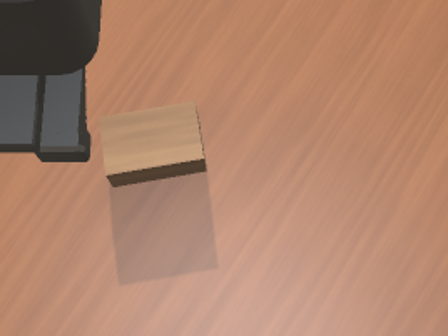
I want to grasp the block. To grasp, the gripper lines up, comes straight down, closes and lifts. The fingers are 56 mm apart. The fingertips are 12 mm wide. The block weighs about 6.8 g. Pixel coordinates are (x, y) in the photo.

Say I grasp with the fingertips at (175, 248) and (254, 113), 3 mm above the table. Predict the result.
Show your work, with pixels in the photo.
Way in: clear.
The fingers overlap it by 13 mm from their tips.
They meet a corner or a slope.
That's too steep for friction to hold.
Answer: It slips out as the fingers close.
